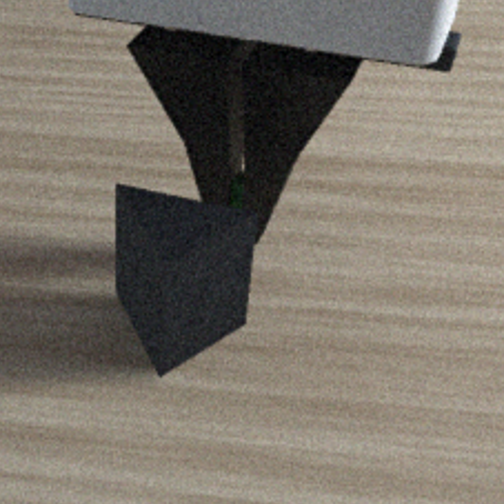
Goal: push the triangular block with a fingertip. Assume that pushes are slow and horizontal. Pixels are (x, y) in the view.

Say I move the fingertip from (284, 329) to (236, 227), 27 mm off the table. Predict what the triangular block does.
It slides, and turns counterclockwise by about 45° (seen from above).
